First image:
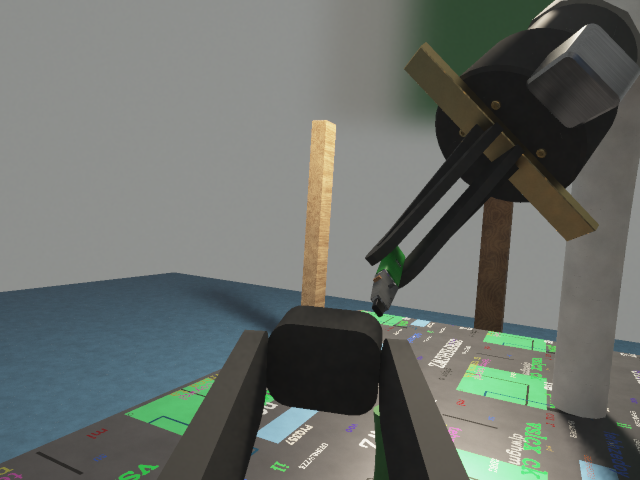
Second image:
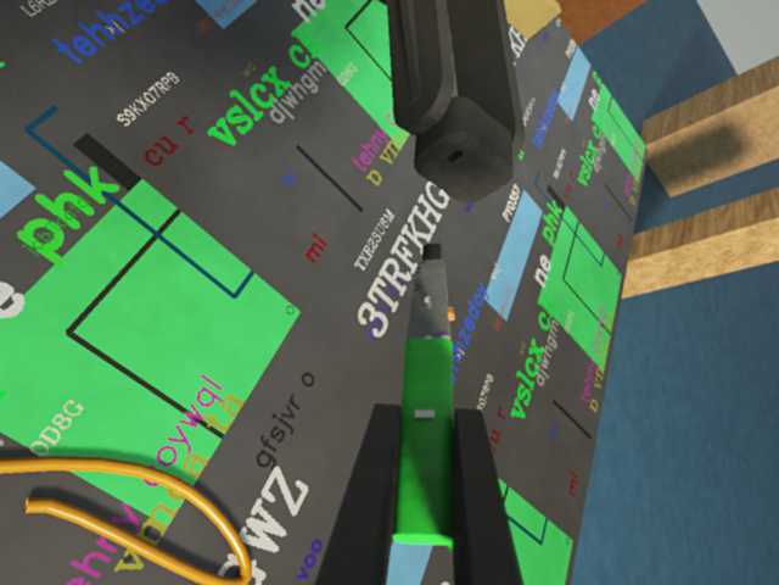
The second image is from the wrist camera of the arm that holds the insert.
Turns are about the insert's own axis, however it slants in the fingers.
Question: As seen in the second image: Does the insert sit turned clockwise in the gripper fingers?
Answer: No
